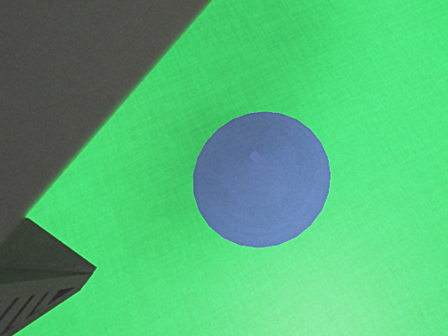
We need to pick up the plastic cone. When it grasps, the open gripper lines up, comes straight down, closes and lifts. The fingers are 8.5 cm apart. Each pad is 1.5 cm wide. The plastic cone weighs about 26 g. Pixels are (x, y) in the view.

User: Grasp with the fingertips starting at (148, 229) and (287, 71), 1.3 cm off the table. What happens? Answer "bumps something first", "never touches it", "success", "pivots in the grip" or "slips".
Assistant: slips
